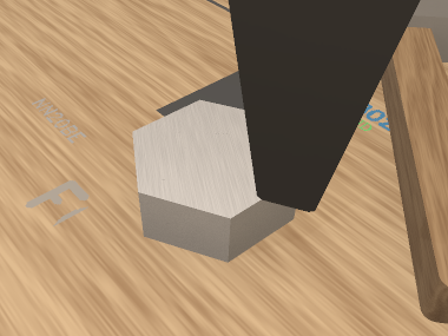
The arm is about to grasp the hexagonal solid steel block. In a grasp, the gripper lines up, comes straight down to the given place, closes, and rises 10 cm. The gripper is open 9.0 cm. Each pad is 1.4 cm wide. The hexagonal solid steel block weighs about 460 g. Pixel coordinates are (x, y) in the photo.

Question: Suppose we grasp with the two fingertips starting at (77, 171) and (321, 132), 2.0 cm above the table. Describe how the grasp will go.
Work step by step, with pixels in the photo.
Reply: Way in: clear.
The fingers overlap it by 0.3 cm from their tips.
Width at the pads: 5.5 cm
Once gripped, the pads press on it head-on.
Weight: about 460 g
Center of mass: (212, 175), 0.4 cm horizontally from the middle of where it's gripped
The pads can hold that.
Answer: It's held firmly, and lifts cleanly.
